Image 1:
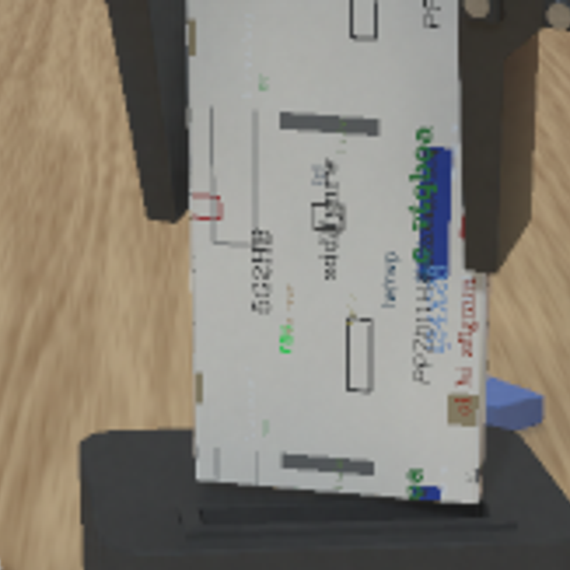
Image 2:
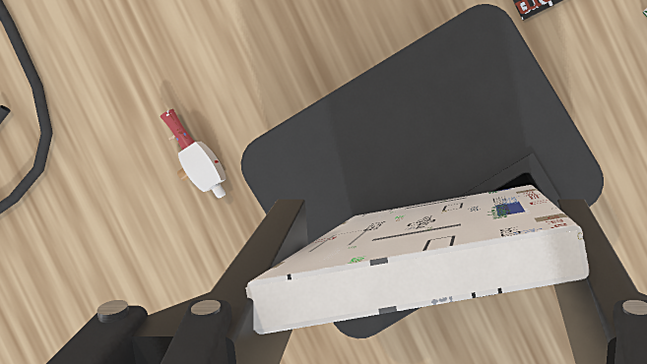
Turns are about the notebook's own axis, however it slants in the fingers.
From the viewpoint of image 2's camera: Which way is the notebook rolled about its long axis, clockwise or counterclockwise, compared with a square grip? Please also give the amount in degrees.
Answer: 10° counterclockwise
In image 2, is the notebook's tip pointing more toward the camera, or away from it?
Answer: away
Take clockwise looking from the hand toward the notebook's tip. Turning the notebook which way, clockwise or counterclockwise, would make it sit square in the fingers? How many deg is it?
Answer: 10° clockwise
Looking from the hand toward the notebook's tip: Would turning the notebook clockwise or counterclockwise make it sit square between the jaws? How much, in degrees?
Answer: 10° clockwise
